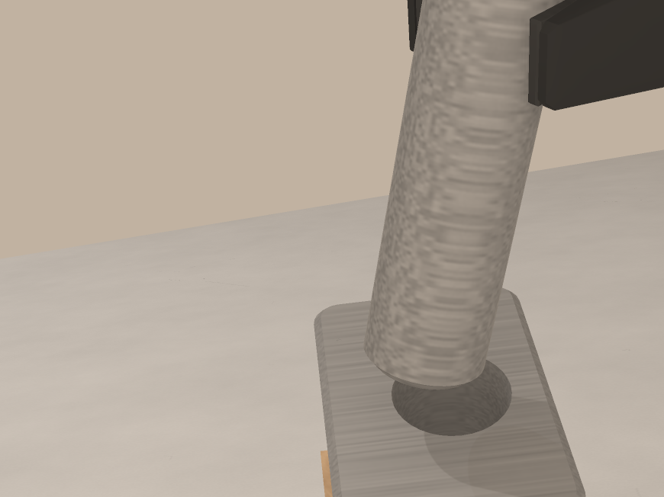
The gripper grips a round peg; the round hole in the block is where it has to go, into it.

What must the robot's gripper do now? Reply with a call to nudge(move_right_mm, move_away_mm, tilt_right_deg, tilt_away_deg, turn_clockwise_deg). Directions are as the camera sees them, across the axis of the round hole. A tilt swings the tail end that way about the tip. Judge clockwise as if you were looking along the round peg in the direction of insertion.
nudge(5.3, 5.0, -12, -13, 0)
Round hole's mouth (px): (451, 392)
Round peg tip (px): (422, 362)
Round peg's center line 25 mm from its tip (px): (445, 241)
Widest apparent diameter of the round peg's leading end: 100 px
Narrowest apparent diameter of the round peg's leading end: 49 px
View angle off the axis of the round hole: 45.9°
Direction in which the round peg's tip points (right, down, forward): [-0.13, 0.90, 0.41]
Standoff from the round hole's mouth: 12.7 mm
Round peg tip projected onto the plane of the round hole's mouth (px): (424, 411)
